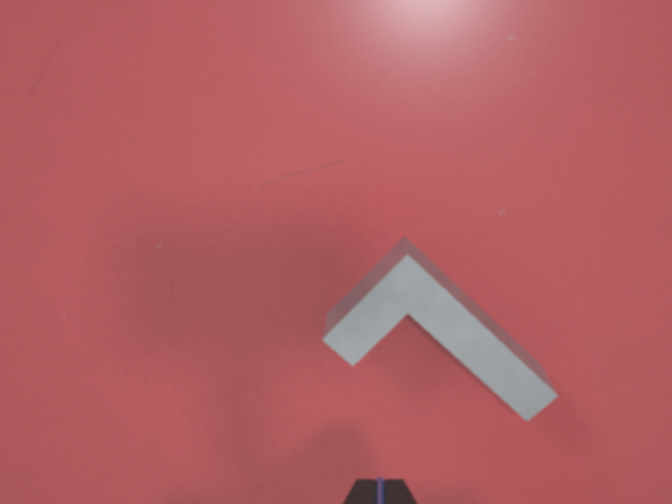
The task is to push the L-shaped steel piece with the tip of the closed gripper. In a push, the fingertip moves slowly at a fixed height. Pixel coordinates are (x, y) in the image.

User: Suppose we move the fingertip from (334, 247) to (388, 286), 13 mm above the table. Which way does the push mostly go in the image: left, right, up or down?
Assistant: right

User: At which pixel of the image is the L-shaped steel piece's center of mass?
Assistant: (438, 324)

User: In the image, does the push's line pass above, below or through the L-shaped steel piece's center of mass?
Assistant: Through it

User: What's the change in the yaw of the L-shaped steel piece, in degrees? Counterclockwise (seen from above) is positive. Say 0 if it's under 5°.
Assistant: 0
